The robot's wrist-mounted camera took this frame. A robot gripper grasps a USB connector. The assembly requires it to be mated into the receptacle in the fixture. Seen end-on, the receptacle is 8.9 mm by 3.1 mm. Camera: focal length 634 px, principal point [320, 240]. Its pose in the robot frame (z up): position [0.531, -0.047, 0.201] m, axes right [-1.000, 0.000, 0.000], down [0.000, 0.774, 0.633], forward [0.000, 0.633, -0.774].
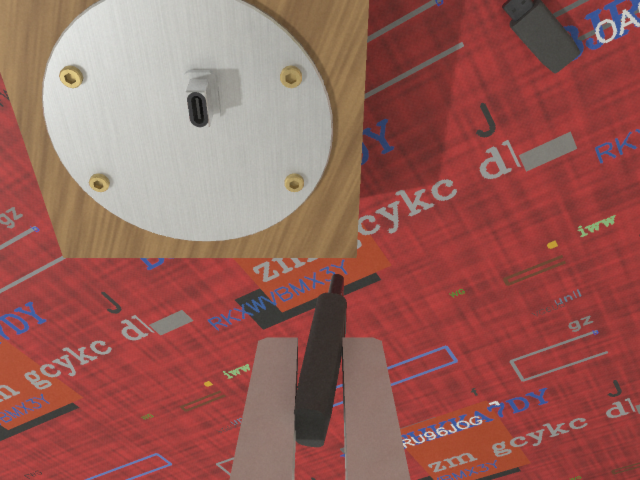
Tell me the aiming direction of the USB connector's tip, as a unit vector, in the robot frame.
[-0.16, -0.03, -0.99]
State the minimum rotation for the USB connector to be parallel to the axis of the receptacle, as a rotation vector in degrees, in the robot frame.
[2, -9, 0]
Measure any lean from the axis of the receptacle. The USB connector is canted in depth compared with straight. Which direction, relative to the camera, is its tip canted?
Toward the camera
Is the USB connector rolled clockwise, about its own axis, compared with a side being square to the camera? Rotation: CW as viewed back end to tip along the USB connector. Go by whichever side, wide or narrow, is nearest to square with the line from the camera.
no
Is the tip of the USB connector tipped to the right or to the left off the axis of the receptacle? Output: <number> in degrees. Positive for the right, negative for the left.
8.9
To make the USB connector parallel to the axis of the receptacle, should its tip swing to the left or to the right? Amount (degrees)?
8.9° left
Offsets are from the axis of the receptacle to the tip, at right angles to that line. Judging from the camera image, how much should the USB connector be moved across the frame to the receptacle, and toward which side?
37.9 mm toward the left
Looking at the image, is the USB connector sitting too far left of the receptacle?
No
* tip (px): [337, 288]
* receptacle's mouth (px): [197, 110]
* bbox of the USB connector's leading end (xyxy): [331, 273, 344, 302]
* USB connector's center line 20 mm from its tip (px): [321, 369]
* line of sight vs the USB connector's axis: 46.1°
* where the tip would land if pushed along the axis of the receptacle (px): [332, 110]
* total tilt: 9.6°
